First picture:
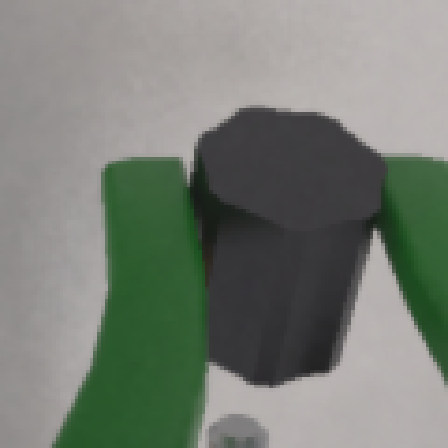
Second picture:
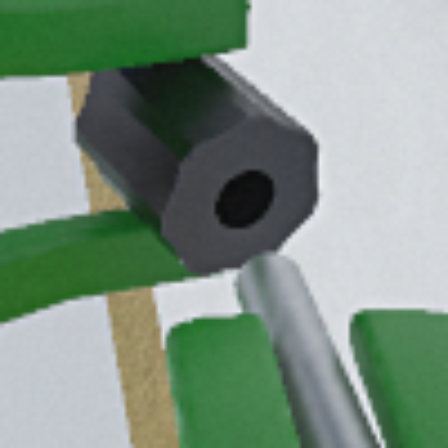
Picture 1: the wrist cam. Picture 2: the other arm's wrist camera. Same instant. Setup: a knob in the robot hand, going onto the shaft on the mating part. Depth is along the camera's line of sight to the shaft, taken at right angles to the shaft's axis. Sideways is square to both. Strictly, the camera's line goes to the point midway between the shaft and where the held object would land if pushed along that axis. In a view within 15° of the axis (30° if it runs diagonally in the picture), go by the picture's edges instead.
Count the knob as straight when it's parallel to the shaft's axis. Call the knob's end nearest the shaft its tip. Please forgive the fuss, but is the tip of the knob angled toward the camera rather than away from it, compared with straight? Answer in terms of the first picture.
No

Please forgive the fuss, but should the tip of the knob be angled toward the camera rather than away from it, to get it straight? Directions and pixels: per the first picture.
Yes

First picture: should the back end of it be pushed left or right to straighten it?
left

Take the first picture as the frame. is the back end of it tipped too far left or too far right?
right

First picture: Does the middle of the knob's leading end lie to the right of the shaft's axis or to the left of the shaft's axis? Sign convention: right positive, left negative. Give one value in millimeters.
2

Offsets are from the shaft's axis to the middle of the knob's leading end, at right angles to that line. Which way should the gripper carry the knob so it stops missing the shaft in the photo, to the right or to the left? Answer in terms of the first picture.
It should carry it to the left.

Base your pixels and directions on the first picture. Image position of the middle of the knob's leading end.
[259, 320]

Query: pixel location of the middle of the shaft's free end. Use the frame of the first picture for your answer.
[238, 426]

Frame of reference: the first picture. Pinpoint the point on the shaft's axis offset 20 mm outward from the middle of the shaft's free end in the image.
[244, 232]

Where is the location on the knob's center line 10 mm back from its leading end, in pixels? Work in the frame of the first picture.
[276, 240]

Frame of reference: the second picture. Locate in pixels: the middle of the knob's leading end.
[245, 199]

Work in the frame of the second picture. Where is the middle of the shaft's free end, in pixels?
[266, 278]

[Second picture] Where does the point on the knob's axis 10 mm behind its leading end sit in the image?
[192, 149]

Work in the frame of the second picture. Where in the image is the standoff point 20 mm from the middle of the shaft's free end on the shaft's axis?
[223, 172]

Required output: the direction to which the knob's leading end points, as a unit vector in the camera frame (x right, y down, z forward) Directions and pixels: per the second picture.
[0.38, 0.48, -0.79]

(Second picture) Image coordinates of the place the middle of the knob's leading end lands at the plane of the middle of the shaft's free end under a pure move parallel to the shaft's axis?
[270, 260]

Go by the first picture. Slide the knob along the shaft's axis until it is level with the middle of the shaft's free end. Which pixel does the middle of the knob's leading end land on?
[256, 424]

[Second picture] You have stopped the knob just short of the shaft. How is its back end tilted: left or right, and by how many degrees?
Left, 16°
